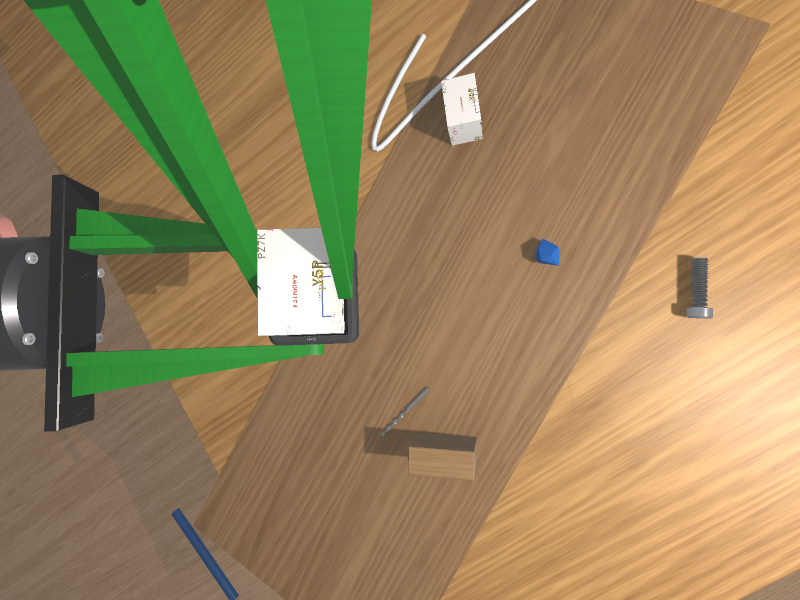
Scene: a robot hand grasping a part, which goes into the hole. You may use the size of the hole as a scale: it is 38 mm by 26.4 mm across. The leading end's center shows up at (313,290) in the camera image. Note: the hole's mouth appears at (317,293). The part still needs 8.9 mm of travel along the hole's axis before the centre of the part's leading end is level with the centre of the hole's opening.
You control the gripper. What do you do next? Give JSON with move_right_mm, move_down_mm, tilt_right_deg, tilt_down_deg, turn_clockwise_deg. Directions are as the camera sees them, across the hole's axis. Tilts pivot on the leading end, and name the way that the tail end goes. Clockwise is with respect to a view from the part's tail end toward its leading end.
{"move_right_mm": 0.1, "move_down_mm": 0.3, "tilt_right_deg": 0, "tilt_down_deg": 0, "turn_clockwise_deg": 0}
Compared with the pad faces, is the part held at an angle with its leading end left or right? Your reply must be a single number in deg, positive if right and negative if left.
1
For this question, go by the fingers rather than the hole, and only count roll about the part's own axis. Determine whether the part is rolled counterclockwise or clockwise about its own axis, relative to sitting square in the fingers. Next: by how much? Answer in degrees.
0°
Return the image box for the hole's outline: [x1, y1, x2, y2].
[287, 251, 347, 336]
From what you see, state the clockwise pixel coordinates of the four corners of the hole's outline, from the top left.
(287,252), (345,251), (347,334), (289,336)
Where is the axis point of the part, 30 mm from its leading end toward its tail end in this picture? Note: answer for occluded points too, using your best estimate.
(297,282)
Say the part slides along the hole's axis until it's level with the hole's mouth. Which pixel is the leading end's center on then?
(317,292)
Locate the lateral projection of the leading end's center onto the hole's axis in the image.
(313,291)
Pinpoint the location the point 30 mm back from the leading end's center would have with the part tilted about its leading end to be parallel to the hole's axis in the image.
(297,282)
